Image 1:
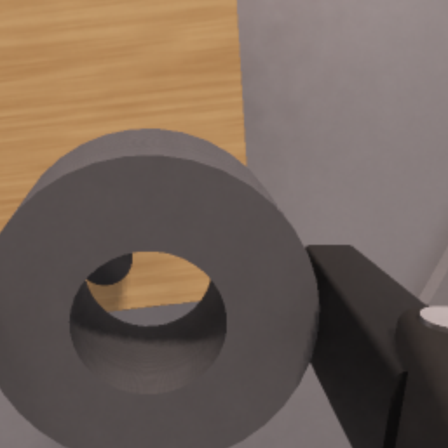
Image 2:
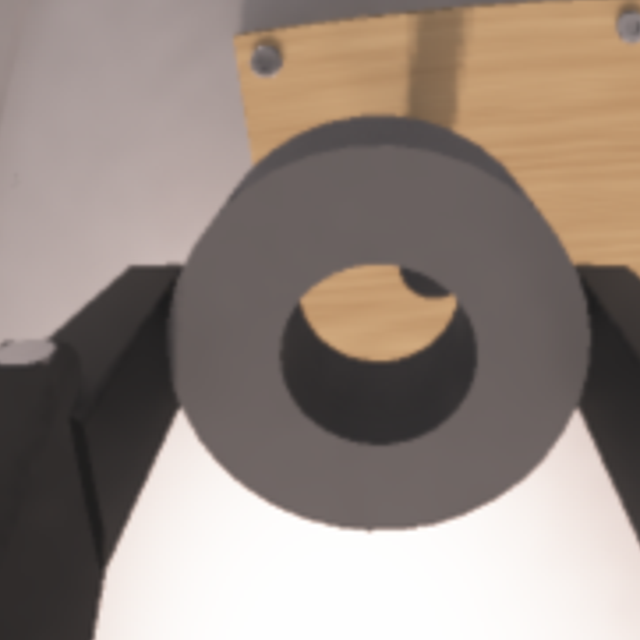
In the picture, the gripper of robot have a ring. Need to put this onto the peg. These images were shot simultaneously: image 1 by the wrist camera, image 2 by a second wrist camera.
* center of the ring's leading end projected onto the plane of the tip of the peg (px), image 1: x=147, y=254
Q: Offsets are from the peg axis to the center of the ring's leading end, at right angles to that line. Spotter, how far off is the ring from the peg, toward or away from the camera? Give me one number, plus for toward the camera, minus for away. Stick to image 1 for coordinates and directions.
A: +1 mm
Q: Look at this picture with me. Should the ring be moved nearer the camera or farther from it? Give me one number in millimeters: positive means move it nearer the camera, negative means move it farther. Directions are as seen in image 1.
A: -1 mm
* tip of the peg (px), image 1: x=103, y=258
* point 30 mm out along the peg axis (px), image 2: x=448, y=373
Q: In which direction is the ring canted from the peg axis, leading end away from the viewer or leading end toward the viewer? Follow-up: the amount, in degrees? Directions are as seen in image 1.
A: toward, 1°
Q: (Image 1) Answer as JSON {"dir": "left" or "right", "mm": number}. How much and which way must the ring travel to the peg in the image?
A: {"dir": "left", "mm": 7}
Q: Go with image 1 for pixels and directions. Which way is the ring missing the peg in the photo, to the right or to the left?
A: It's missing it to the right.
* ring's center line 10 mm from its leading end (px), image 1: x=148, y=294
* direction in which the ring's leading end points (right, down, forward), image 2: [0.00, -0.38, 0.92]
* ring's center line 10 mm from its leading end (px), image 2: x=378, y=319
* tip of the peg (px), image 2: x=434, y=265
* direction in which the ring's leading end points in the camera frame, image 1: [0.00, -0.38, 0.92]
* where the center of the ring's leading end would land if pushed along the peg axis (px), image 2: x=379, y=269
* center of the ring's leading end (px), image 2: x=378, y=287
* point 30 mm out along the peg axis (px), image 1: x=93, y=342
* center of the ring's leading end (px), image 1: x=148, y=268
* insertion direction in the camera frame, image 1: [-0.02, -0.37, 0.93]
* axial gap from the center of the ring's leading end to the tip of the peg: 6 mm
